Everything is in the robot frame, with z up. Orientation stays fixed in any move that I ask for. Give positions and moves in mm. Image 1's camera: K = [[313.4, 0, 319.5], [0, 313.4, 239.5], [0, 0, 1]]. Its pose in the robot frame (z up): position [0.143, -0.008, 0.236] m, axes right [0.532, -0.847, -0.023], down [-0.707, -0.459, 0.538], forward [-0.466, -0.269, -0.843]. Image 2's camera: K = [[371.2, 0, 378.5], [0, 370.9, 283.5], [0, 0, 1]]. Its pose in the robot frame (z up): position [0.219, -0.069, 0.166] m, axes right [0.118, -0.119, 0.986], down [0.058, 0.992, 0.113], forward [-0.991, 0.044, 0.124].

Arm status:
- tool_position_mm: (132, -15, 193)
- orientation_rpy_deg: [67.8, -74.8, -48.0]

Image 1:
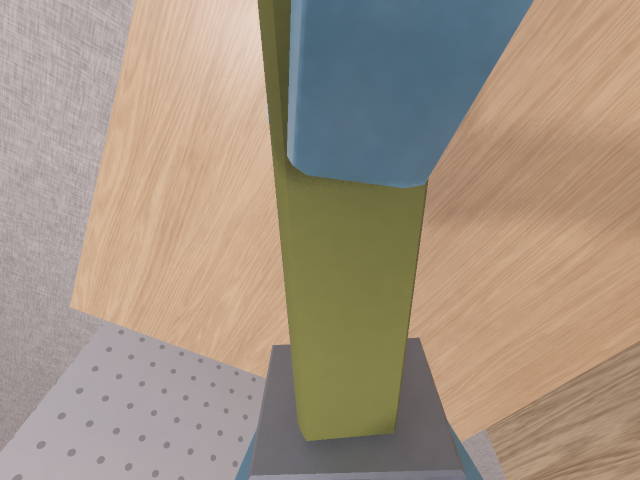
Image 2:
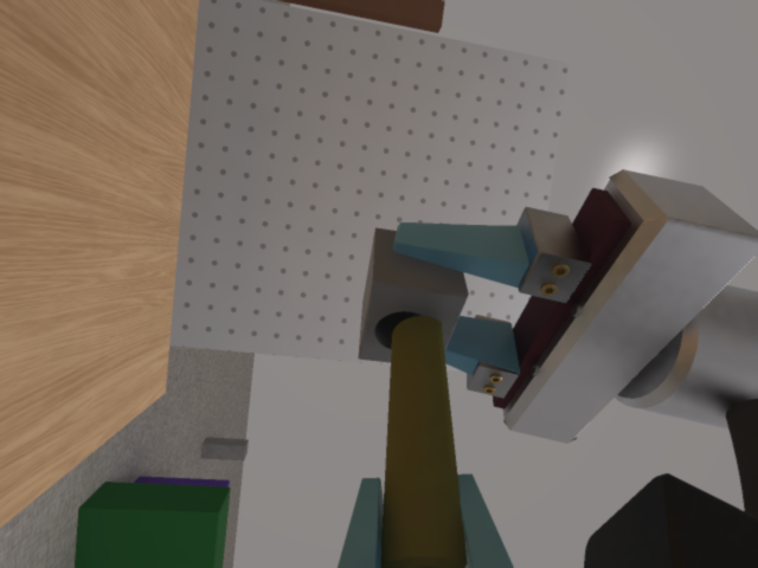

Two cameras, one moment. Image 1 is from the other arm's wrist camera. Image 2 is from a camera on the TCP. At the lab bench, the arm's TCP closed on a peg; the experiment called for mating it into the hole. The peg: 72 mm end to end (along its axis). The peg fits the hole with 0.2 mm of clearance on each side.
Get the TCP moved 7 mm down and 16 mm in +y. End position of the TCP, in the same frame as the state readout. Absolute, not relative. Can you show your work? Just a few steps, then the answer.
Now at (132, -15, 193)
Move by (0, 16, -7)
x: 132 + 0 = 132
y: -15 + 16 = 1
z: 193 - 7 = 186
Answer: (132, 1, 186)
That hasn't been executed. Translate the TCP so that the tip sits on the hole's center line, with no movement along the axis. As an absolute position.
(132, -15, 187)
